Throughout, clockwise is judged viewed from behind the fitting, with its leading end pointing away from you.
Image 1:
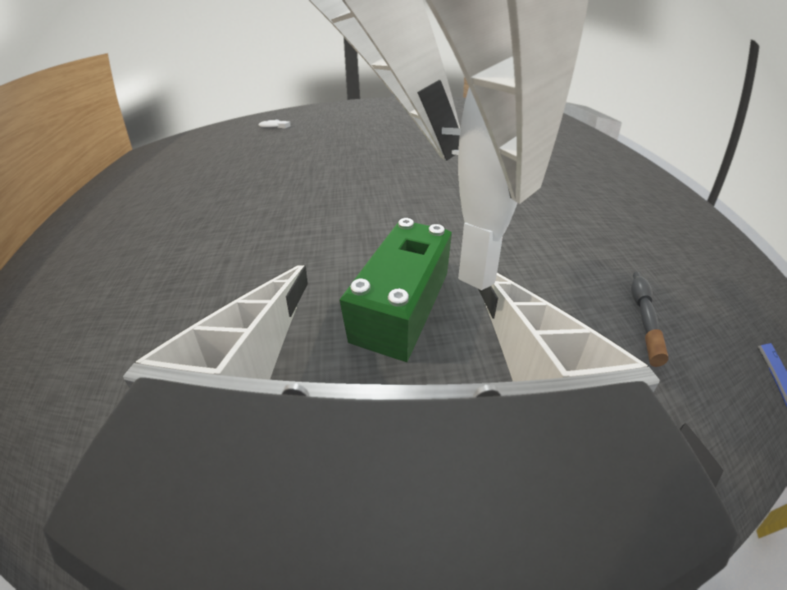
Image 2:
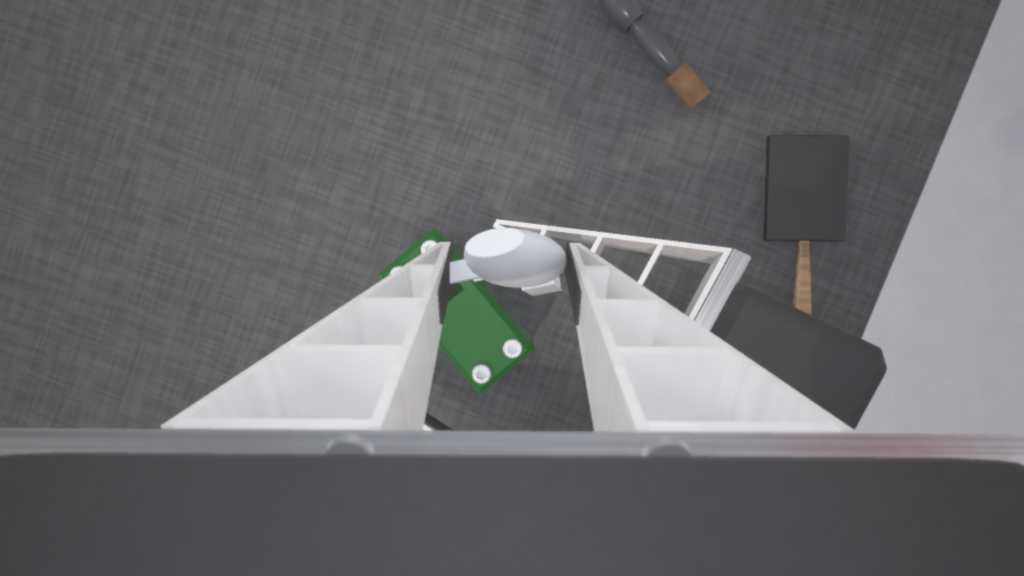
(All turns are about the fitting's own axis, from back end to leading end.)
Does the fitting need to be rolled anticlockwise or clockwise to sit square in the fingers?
Clockwise

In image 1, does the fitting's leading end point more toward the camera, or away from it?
Away

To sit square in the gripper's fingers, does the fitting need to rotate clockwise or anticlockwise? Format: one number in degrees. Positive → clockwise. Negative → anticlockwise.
10
